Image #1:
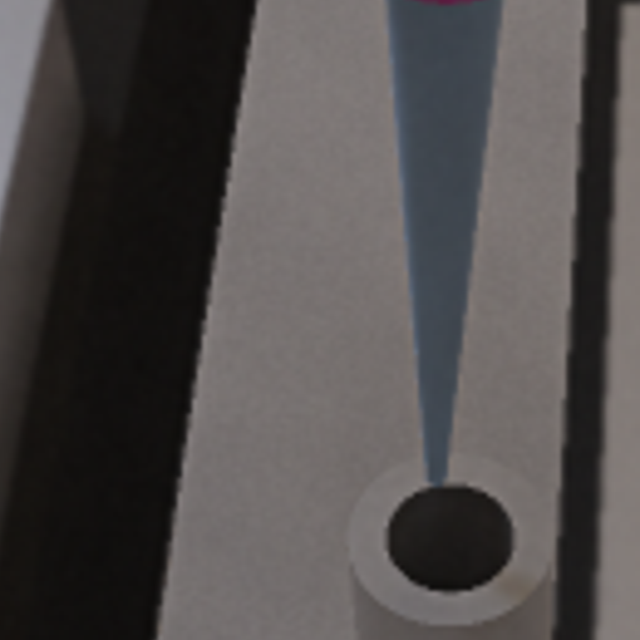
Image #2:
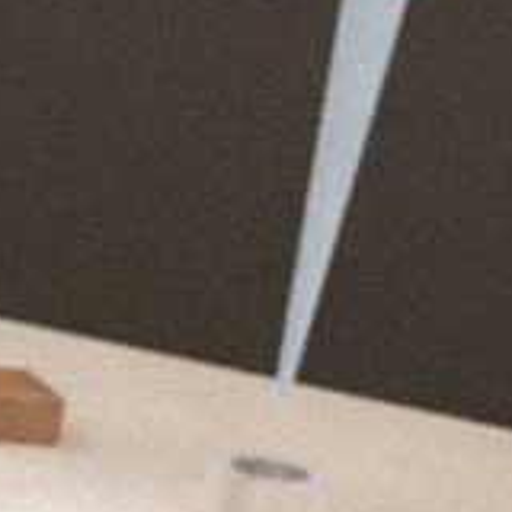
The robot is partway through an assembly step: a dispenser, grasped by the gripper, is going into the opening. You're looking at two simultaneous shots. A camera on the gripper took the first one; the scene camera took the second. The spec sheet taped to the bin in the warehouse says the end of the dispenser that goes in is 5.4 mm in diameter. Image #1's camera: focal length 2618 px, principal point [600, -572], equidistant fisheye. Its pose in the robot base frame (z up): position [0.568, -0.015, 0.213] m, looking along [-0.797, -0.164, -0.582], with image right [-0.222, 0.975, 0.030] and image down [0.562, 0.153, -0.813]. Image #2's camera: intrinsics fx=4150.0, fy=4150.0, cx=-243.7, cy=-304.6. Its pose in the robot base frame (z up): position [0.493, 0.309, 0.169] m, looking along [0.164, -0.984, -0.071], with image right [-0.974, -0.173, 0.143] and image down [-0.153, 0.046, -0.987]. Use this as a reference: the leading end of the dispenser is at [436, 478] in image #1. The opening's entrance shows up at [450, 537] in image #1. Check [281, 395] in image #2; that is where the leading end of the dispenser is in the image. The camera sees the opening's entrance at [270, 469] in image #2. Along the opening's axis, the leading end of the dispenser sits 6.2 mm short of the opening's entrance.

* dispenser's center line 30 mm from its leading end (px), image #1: [442, 85]
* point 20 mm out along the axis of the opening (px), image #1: [444, 332]
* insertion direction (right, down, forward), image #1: [-0.03, 0.81, 0.58]
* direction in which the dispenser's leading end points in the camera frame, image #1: [-0.05, 0.85, 0.52]
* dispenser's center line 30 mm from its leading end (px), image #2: [363, 47]
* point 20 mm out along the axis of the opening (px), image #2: [307, 234]
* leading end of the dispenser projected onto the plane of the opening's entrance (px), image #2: [270, 467]
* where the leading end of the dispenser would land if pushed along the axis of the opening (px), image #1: [438, 536]

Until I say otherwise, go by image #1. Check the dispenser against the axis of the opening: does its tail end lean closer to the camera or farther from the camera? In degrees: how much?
farther, 4°

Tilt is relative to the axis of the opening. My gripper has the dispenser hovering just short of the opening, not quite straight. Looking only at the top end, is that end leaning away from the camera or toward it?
Away from the camera.

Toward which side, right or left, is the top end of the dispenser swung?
right

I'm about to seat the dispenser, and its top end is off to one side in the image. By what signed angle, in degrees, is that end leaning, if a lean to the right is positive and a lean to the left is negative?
2°

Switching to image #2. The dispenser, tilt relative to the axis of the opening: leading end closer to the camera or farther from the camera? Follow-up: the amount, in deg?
0°
